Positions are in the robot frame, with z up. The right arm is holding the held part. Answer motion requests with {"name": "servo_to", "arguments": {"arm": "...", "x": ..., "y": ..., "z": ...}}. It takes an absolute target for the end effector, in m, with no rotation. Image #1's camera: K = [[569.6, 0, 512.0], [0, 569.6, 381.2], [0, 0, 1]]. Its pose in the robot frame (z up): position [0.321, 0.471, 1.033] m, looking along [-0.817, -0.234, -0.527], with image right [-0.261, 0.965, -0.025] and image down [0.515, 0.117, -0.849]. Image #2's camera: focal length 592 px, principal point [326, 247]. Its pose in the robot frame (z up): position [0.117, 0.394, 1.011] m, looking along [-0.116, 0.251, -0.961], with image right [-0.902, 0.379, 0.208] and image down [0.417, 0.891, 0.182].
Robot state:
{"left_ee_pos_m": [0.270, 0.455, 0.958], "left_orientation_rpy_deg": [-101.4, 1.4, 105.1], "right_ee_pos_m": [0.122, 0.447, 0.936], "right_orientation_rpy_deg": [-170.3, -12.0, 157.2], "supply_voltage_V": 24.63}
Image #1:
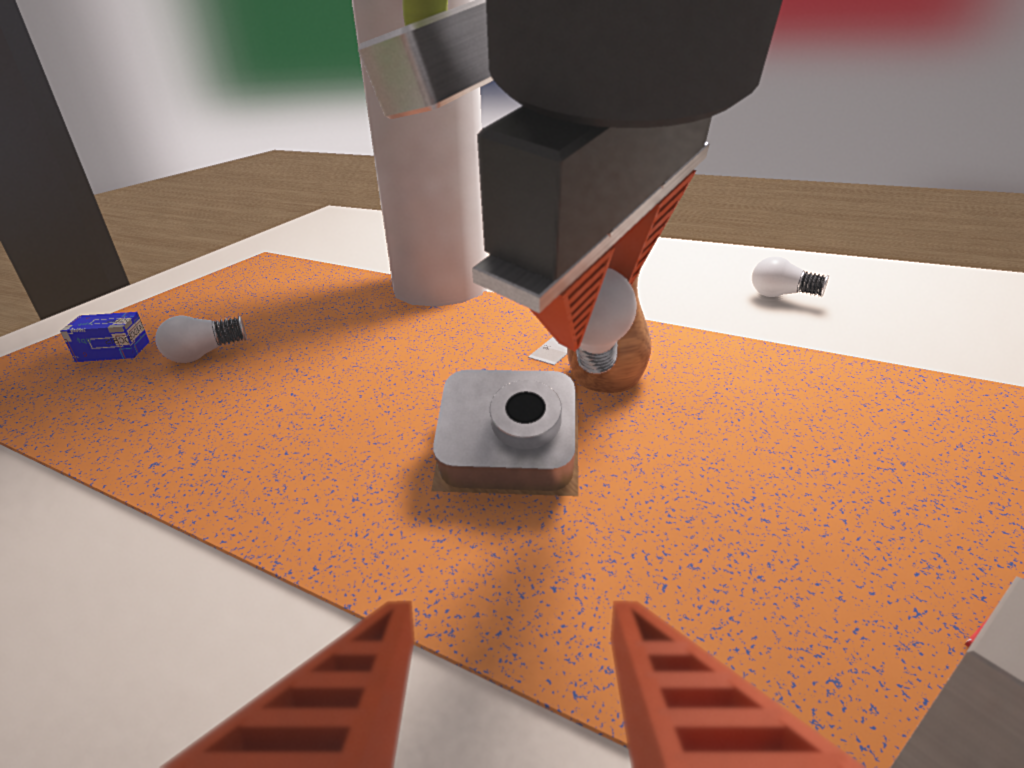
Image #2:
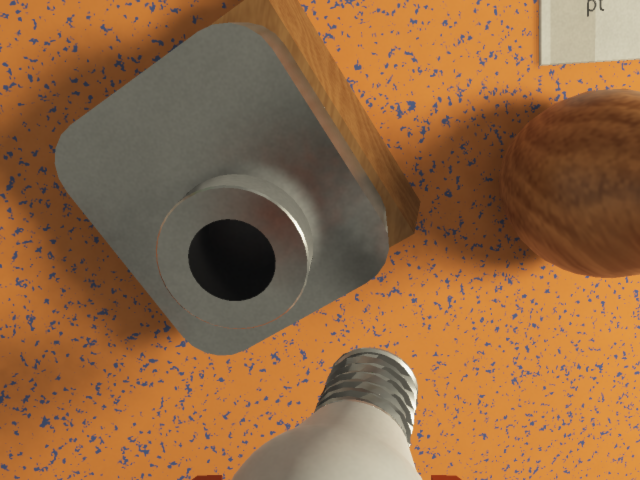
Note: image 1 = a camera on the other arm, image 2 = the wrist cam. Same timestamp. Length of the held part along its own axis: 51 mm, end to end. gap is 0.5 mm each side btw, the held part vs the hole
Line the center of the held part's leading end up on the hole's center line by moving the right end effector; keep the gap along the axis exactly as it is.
{"name": "servo_to", "arguments": {"arm": "right", "x": 0.142, "y": 0.420, "z": 0.931}}
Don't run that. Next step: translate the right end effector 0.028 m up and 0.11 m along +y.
{"name": "servo_to", "arguments": {"arm": "right", "x": 0.122, "y": 0.557, "z": 0.964}}
